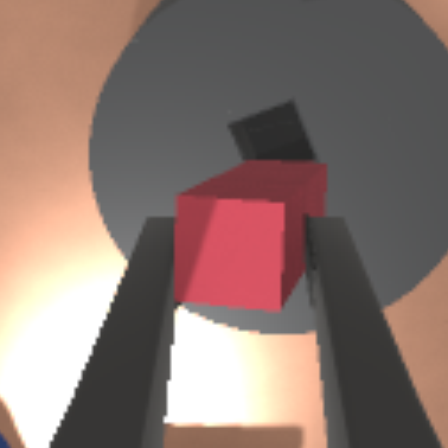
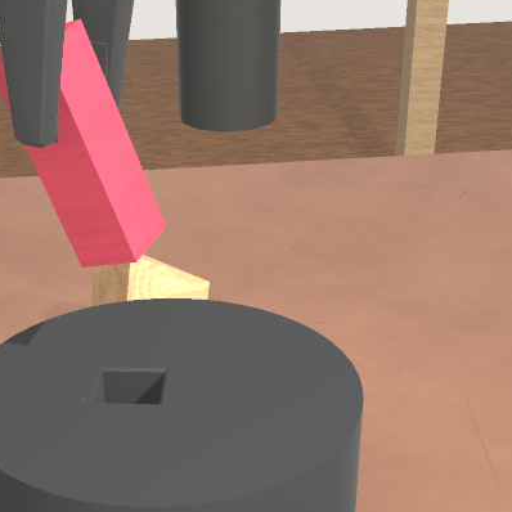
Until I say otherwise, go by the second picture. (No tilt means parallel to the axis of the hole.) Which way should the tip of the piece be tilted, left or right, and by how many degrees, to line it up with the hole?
Left, 19 degrees
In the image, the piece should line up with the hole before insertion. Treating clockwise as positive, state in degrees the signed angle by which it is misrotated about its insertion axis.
+22°
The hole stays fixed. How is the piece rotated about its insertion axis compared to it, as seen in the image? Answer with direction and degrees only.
clockwise 22 degrees
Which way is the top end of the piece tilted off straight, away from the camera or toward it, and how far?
Toward the camera, 2 degrees
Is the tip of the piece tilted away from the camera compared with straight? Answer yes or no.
yes
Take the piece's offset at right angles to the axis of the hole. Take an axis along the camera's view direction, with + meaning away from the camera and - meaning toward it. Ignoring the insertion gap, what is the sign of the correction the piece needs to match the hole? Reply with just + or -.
-
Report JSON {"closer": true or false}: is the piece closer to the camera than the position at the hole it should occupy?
{"closer": false}
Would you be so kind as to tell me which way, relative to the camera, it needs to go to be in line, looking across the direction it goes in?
Toward the camera
